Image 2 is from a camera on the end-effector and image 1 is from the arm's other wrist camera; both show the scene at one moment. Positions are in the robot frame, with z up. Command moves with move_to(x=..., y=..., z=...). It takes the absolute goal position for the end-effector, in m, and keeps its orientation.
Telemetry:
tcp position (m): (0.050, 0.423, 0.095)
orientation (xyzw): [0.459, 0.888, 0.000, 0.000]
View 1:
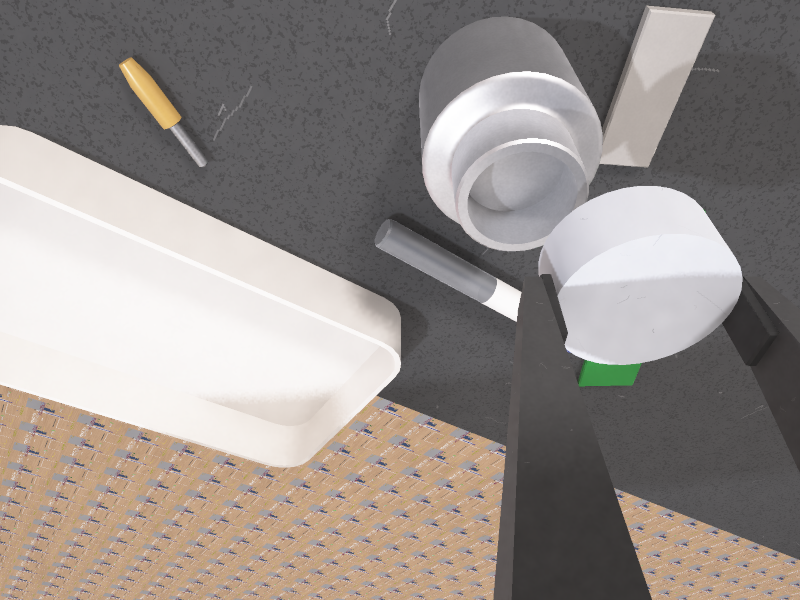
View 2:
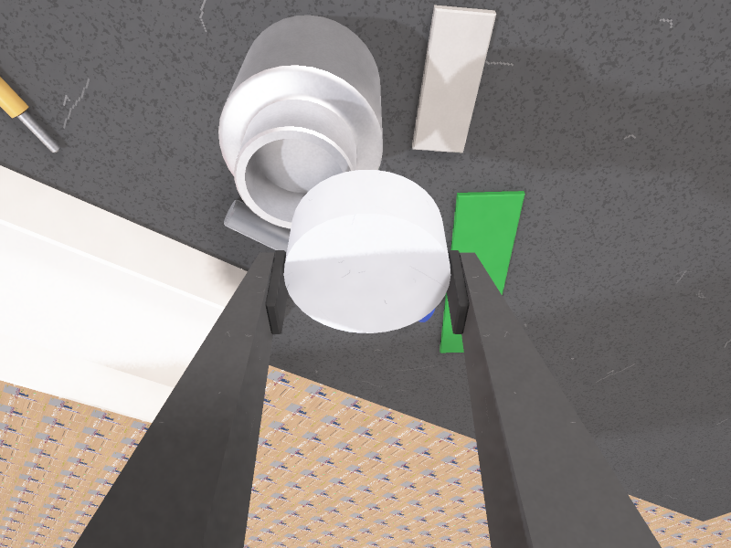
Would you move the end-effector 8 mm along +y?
move_to(x=0.050, y=0.431, z=0.095)
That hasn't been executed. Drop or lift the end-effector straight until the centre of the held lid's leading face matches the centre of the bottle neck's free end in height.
move_to(x=0.050, y=0.423, z=0.074)
